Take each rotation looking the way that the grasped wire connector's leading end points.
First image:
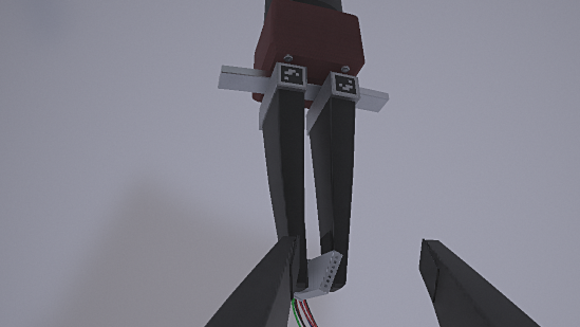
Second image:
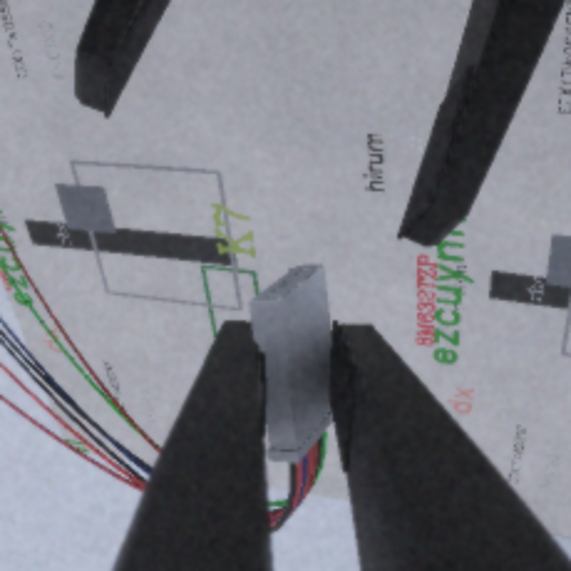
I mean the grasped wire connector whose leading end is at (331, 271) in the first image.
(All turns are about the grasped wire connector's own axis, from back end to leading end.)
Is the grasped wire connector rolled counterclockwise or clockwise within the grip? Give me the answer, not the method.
Counterclockwise
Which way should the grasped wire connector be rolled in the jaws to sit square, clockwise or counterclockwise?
Clockwise
